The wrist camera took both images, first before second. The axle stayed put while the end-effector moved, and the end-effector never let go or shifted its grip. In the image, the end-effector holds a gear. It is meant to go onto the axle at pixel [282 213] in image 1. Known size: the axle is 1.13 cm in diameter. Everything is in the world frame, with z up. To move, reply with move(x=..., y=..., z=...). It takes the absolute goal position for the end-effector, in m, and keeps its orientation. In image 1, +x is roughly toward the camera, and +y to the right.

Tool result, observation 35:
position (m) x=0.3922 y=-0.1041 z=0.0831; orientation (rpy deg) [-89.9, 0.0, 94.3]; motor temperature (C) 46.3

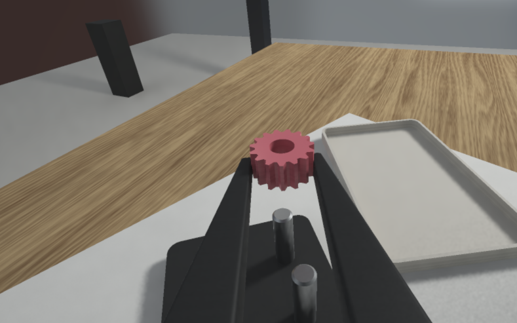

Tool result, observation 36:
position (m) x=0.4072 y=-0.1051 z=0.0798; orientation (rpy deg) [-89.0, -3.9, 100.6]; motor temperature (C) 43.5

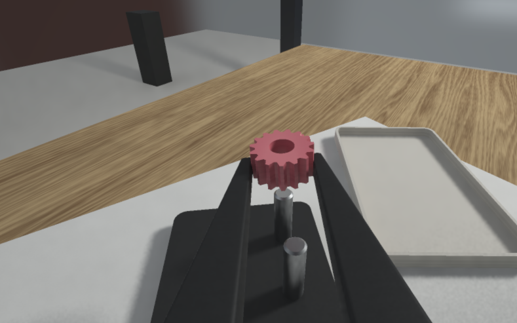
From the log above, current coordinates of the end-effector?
x=0.4072 y=-0.1051 z=0.0798

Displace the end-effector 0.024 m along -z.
move(x=0.4072, y=-0.1051, z=0.0558)

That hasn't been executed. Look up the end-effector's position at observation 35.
x=0.3922 y=-0.1041 z=0.0831
